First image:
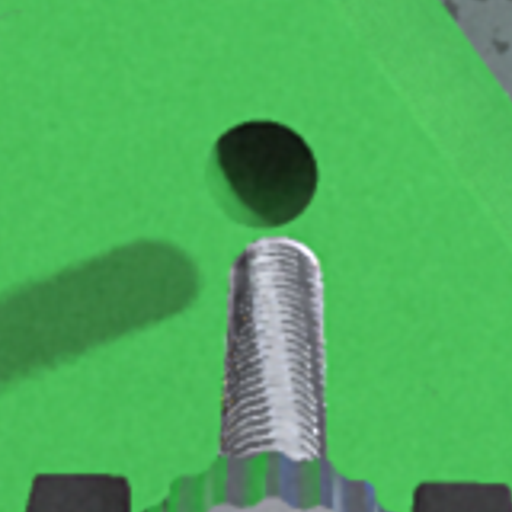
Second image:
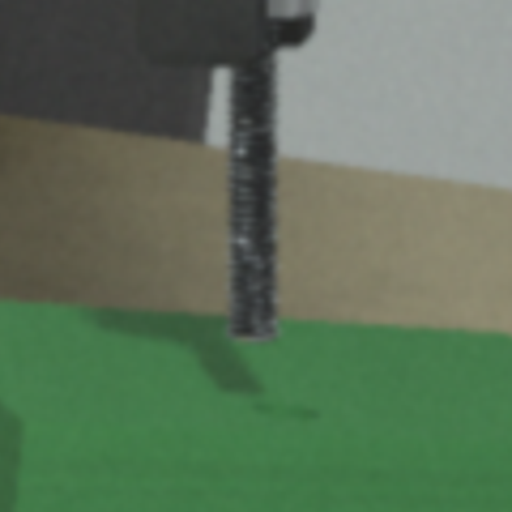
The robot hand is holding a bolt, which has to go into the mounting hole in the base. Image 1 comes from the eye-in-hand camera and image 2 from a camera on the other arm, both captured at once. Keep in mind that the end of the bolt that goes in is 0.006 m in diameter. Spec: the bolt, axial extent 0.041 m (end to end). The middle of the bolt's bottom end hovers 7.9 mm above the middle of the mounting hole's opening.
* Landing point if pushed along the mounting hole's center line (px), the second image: (244, 406)

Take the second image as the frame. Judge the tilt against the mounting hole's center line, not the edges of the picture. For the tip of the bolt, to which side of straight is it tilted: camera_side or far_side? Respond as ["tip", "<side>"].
["tip", "far_side"]
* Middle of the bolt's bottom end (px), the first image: (275, 276)
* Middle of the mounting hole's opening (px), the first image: (261, 174)

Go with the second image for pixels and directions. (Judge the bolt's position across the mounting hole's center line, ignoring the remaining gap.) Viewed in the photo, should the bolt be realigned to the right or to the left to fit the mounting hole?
Right

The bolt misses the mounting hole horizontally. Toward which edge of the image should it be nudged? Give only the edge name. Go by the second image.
right
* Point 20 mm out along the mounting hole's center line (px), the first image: (230, 266)
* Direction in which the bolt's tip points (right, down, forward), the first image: [0.03, -0.35, 0.94]

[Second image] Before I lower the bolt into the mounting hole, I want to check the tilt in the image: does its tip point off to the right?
Yes

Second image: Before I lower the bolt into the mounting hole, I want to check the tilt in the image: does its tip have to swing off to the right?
No
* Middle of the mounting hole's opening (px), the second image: (286, 411)
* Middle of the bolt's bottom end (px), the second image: (252, 337)
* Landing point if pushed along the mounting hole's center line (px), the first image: (285, 240)

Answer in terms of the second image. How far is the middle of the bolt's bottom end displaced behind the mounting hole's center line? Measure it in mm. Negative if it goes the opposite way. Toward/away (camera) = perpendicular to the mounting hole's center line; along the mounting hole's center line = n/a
-0.5
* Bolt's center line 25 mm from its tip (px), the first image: (272, 470)
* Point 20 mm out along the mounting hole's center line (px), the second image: (309, 235)
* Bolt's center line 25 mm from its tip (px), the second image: (253, 112)
